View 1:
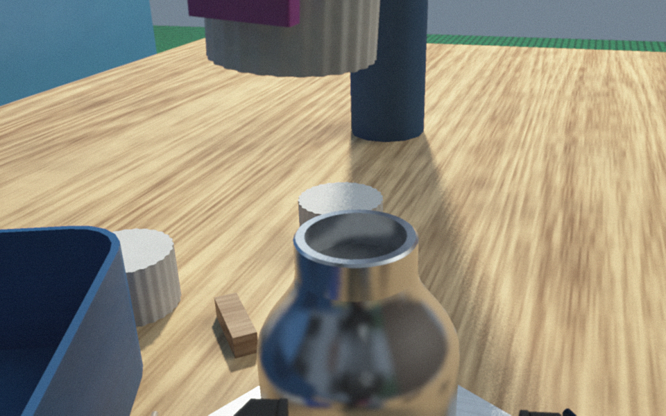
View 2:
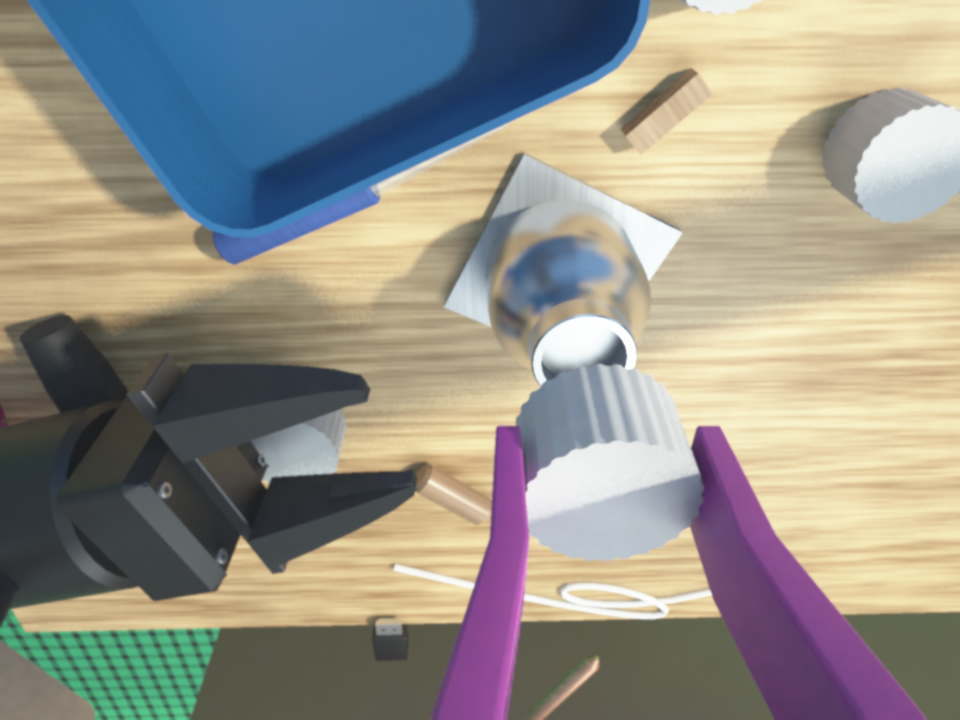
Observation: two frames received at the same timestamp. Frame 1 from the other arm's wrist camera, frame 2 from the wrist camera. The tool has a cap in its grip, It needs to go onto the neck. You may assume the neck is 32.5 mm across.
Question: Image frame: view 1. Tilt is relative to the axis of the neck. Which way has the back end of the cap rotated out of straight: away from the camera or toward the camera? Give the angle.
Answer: Toward the camera, 2°
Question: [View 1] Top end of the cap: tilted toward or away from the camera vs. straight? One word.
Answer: toward
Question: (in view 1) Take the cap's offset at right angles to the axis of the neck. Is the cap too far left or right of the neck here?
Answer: left
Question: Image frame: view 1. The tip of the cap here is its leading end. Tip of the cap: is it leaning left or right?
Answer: Left.
